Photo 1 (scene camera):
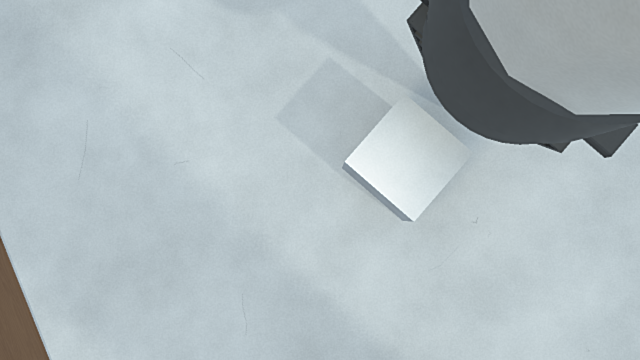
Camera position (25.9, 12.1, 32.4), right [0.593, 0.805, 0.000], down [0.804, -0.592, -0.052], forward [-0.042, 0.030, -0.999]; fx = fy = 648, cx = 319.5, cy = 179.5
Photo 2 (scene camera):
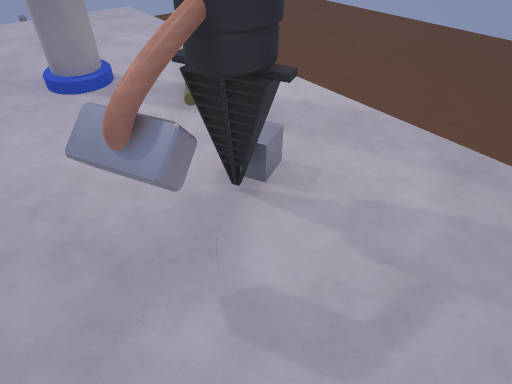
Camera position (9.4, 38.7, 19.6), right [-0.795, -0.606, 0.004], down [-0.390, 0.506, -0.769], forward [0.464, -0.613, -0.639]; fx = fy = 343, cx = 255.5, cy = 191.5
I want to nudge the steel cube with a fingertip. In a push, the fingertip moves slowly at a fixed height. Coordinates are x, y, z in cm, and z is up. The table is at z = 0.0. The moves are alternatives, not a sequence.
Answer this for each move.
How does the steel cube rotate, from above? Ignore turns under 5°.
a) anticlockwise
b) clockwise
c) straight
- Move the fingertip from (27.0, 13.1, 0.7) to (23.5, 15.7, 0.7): b
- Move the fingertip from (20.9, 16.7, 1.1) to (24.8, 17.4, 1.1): b
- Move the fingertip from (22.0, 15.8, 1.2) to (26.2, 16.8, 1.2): c
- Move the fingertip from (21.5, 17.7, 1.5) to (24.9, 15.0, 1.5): a
